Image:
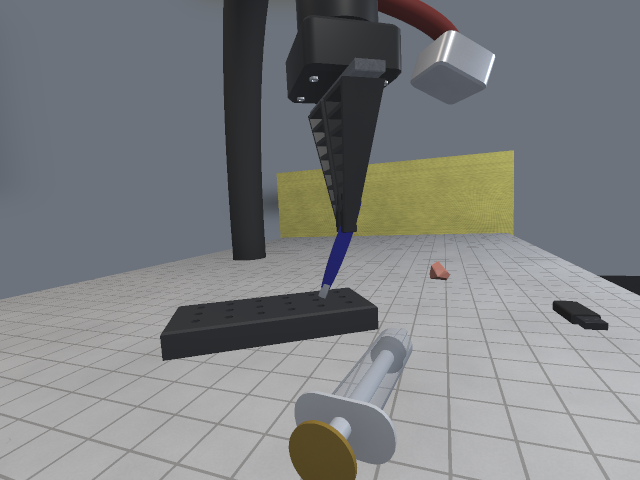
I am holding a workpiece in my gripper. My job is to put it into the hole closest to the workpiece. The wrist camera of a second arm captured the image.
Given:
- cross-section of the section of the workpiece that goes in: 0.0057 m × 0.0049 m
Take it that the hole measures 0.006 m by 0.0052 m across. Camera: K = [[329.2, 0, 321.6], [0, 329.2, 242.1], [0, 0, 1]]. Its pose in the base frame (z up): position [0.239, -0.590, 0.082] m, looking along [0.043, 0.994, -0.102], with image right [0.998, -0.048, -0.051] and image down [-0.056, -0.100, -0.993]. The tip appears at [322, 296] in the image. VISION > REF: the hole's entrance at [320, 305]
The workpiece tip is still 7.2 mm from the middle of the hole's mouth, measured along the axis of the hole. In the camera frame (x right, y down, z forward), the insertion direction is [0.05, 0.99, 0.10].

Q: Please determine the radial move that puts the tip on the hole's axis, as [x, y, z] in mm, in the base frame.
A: [-1.2, 4.3, 0.0]
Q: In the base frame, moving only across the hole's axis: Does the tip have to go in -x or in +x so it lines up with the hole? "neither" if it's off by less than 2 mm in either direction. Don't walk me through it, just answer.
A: neither
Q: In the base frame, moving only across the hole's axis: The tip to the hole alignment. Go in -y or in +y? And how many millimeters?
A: Unclear from this view: somewhere between 1.0 mm -y and 9.0 mm +y. A closer look or another angle would help.
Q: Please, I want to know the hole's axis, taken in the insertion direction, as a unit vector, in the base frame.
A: [0.00, 0.00, -1.00]
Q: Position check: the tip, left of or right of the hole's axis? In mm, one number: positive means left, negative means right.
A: -1.3
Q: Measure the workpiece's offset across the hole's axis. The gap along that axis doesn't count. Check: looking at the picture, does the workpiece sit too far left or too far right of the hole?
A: Too far right
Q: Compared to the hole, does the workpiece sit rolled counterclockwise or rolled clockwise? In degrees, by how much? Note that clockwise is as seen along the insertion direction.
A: Can't tell exactly from this view: probably between 38° clockwise and 17° counterclockwise. I'd look again from closer, or from another side.
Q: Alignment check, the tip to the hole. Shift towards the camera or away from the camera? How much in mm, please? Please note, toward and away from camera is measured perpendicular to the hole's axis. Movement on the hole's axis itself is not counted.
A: Hard to tell from this view: probably between 3.0 mm towards and 7.0 mm away. I'd look again from closer, or from another side.
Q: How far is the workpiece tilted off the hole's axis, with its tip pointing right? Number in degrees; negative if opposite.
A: -23
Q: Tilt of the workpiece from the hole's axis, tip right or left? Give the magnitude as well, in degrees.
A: left, 23°
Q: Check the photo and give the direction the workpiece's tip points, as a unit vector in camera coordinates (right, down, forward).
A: [-0.34, 0.94, 0.04]
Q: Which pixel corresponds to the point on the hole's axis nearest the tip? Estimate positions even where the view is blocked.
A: [320, 295]
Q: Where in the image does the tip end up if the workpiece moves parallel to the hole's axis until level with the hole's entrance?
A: [322, 307]
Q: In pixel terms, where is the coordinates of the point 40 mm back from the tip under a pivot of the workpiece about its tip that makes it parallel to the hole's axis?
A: [318, 237]
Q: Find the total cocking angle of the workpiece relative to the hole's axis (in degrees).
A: 23°
